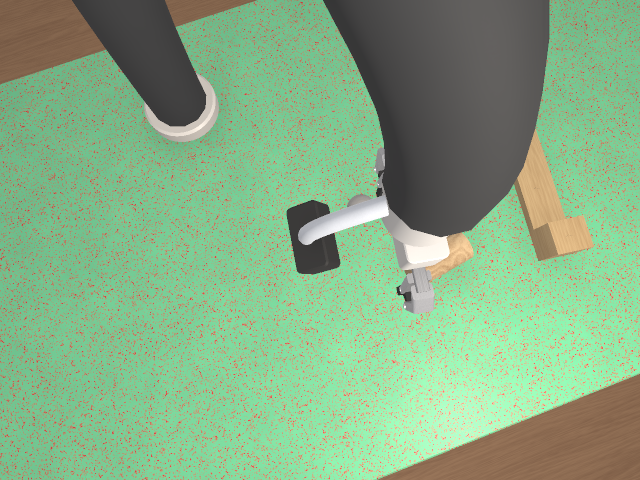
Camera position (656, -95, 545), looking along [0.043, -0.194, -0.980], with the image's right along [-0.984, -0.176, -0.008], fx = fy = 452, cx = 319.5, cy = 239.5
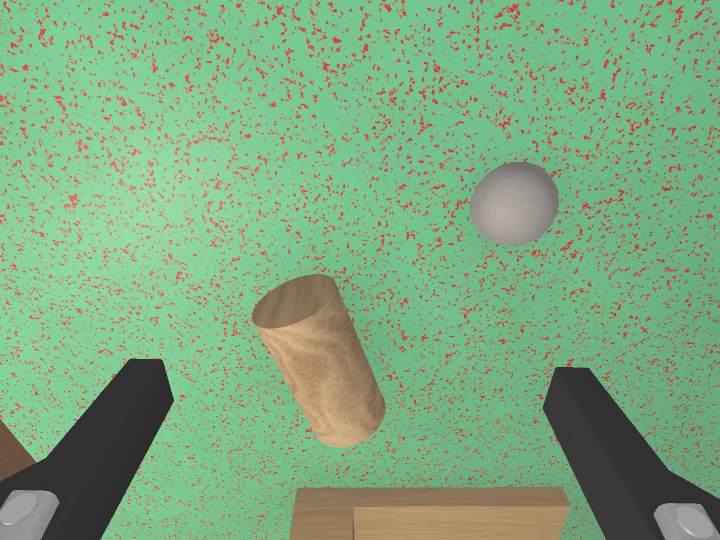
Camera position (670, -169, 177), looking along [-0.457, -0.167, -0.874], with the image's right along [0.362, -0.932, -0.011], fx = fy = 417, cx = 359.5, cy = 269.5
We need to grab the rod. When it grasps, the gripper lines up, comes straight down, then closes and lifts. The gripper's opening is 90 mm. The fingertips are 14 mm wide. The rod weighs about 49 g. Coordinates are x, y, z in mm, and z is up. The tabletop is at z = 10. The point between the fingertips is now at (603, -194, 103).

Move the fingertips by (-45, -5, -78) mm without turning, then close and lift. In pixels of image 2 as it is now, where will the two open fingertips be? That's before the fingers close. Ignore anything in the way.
(235, 329) and (434, 333)

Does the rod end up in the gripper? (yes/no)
yes
